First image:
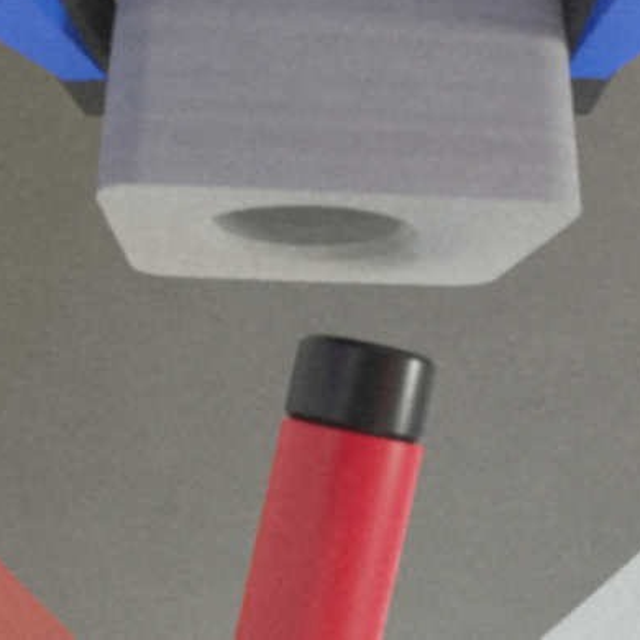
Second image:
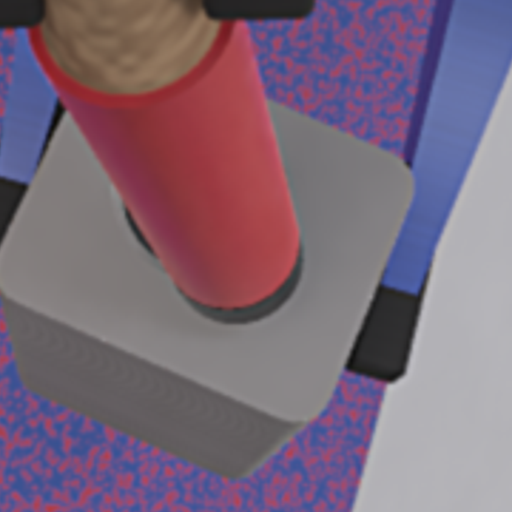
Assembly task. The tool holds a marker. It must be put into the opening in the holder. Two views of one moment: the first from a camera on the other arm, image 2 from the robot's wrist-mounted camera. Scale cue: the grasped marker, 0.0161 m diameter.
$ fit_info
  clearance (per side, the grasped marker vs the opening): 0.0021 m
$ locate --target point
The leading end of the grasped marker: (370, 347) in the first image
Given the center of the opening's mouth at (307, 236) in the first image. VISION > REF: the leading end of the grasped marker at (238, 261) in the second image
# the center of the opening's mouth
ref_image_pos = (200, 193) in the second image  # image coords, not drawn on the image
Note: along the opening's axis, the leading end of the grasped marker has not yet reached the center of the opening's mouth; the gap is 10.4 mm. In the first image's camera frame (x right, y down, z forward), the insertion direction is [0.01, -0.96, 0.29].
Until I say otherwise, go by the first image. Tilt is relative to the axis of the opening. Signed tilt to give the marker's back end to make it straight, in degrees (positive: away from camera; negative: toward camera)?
-2.6°
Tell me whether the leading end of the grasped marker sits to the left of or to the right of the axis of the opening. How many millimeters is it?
Right, 7.0 mm
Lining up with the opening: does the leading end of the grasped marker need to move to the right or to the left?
Left
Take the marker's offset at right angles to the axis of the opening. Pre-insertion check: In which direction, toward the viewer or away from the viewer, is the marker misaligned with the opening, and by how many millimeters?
Away from the viewer, 10.0 mm
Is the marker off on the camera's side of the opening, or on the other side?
the other side
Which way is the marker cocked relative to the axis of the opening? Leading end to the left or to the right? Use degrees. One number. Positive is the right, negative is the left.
11.5
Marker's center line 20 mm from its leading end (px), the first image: (333, 519)
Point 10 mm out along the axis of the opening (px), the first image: (305, 330)
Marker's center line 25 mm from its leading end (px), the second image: (213, 202)
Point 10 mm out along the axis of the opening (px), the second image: (207, 170)
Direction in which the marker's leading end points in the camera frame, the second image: [0.17, 0.26, 0.95]
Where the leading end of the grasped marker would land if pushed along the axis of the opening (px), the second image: (230, 280)
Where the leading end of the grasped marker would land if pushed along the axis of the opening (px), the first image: (370, 258)
